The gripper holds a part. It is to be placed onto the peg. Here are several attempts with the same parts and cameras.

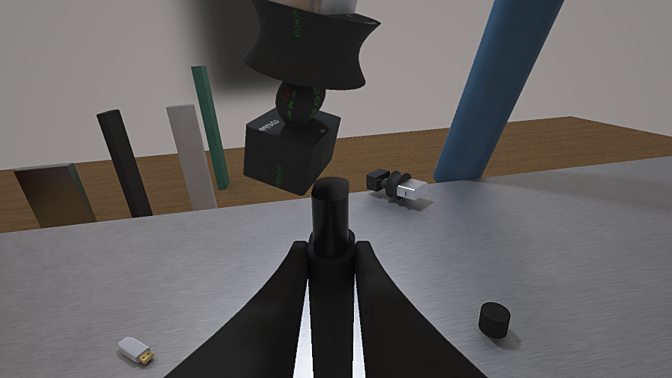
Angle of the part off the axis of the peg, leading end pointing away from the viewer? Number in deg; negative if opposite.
11
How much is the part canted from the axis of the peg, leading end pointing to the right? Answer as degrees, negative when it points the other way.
-12
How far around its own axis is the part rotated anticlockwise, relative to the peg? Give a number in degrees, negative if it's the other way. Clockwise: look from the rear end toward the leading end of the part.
-14
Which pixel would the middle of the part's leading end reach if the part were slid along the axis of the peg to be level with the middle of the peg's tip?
(292, 182)
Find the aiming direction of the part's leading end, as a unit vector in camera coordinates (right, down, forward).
[-0.21, 0.82, 0.54]

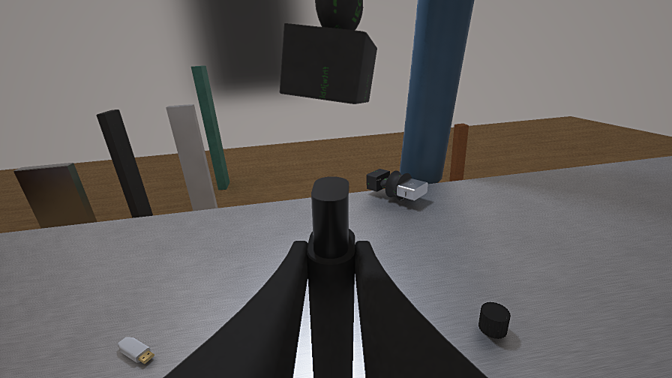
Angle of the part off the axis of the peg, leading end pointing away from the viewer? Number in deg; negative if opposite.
-5
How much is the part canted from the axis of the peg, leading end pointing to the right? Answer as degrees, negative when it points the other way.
-8
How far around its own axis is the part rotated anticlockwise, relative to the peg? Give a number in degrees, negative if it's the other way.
-10
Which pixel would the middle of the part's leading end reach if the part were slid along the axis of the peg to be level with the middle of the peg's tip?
(330, 187)
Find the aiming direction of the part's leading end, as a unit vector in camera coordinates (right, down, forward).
[-0.13, 0.94, 0.31]

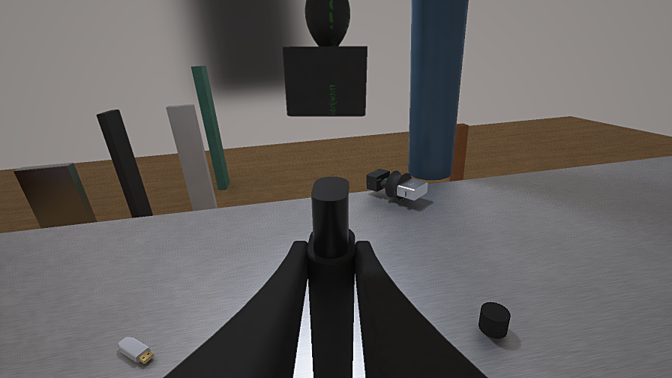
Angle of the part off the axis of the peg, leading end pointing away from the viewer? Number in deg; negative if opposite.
0
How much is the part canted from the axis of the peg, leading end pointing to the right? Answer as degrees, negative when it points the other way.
0
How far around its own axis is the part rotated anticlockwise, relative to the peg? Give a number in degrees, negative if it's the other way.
0
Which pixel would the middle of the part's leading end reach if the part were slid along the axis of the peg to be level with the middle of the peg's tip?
(330, 187)
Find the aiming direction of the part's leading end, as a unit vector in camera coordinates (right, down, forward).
[0.01, 0.92, 0.40]

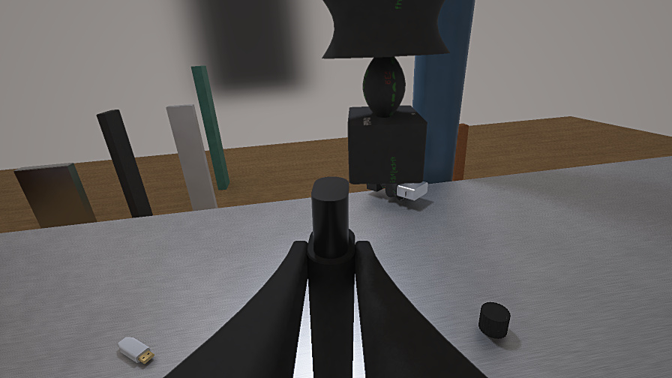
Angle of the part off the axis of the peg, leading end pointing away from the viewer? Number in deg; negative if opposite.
0
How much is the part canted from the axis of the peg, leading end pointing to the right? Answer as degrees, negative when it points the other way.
2
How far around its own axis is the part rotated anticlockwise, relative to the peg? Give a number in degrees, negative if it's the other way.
0
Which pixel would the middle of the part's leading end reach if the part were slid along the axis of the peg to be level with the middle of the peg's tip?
(380, 188)
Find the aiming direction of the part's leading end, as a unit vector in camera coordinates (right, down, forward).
[0.04, 0.92, 0.40]

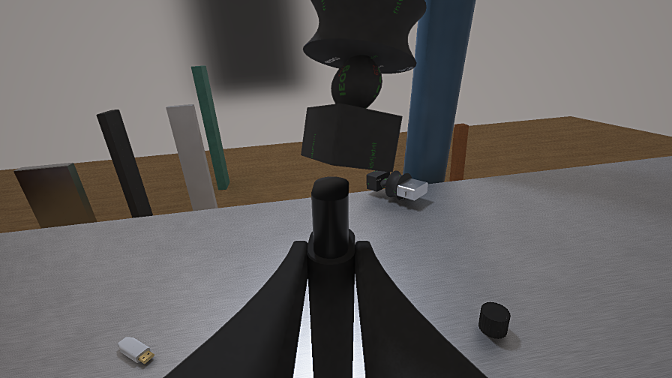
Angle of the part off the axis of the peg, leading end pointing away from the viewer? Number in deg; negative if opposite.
-15
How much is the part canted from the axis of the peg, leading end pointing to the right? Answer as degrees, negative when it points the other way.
-9
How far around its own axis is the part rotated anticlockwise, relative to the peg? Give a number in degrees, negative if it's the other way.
26
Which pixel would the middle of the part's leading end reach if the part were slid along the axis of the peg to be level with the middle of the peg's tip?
(343, 186)
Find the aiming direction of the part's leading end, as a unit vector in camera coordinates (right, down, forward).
[-0.15, 0.98, 0.14]

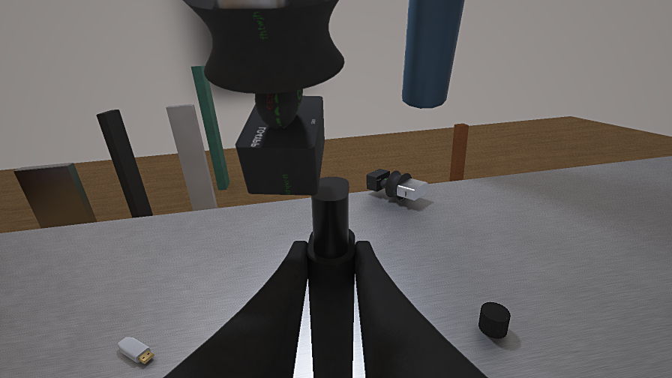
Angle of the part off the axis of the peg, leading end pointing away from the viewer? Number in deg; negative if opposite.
19
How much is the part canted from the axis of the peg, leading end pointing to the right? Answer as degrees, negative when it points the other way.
2
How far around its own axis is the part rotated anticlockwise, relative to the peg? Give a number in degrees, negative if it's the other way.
0
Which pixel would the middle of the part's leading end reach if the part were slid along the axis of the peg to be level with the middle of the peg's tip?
(291, 188)
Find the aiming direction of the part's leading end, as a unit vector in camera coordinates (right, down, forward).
[0.01, 0.74, 0.67]

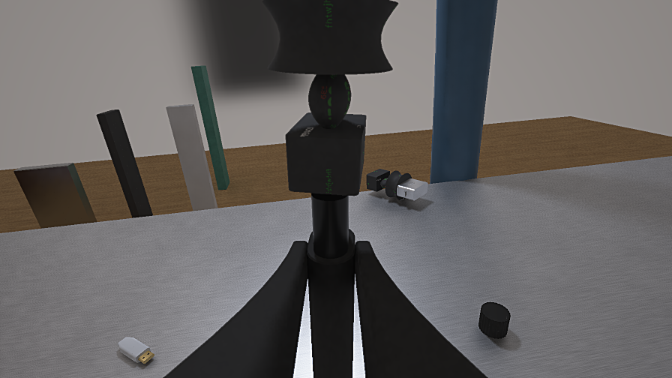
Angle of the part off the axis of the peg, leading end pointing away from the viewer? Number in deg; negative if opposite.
3
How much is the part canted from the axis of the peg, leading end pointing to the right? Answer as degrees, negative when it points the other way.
-1
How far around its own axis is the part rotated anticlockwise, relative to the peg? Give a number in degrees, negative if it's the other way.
-5
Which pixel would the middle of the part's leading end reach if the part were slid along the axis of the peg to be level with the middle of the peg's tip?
(330, 187)
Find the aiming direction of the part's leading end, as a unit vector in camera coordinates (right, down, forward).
[-0.01, 0.90, 0.44]

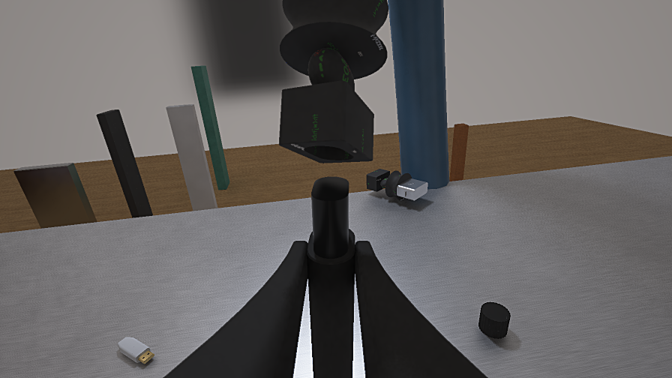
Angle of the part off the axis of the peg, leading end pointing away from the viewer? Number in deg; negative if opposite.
-29
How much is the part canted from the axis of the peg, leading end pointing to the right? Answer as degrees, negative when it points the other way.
-3
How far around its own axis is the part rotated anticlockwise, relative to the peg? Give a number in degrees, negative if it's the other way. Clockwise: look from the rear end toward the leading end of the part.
-20
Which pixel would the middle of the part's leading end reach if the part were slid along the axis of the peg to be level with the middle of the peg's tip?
(330, 187)
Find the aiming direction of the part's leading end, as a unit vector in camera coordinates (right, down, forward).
[-0.04, 0.99, -0.11]
